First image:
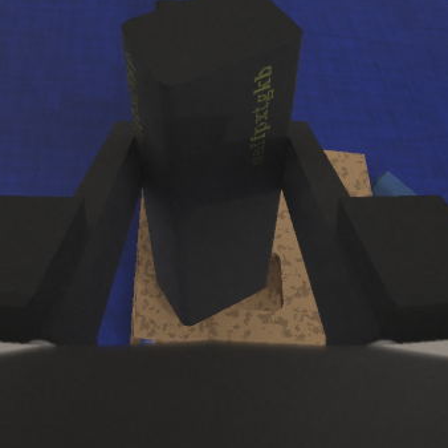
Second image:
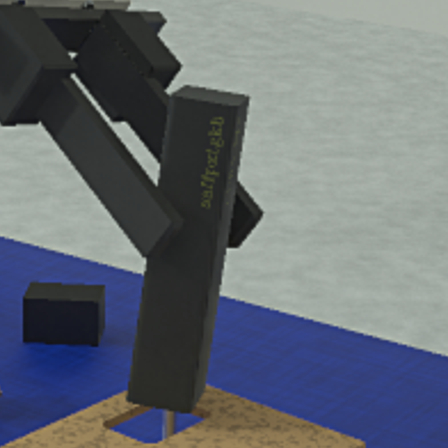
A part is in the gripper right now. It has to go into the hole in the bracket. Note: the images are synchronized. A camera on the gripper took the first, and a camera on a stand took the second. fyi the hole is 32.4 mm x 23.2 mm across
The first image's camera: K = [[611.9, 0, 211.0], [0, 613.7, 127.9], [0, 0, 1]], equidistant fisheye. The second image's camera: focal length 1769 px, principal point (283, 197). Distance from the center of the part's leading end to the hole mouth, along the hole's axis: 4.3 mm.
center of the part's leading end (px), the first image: (211, 280)
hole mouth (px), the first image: (235, 277)
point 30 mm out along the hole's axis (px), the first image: (255, 230)
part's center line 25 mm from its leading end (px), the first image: (211, 239)
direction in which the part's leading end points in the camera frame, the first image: [0.00, 0.68, 0.74]
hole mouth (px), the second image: (157, 419)
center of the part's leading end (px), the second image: (166, 395)
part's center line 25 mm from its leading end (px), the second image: (176, 322)
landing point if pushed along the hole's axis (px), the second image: (165, 407)
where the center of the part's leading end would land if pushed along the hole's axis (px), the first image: (209, 286)

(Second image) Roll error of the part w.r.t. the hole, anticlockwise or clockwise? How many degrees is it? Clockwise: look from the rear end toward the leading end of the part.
anticlockwise, 30 deg

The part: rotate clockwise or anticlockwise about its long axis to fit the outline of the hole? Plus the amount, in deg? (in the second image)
clockwise, 30 deg

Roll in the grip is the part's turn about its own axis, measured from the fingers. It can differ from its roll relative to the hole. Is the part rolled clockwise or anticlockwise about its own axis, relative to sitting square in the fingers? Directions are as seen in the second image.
anticlockwise

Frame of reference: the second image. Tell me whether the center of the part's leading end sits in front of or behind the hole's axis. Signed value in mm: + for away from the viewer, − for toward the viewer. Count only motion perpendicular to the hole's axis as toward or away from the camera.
9.3

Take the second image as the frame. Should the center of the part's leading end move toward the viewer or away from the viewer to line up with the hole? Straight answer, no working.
toward

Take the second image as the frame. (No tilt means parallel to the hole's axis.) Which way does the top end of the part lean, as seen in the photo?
Right

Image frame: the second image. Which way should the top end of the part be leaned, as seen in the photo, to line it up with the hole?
Left

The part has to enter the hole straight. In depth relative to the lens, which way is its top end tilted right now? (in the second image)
Away from the lens

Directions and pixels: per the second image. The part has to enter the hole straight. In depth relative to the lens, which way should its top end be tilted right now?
Toward the lens

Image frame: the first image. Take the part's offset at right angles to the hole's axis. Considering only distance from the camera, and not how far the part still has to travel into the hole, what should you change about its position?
Move it farther from the camera
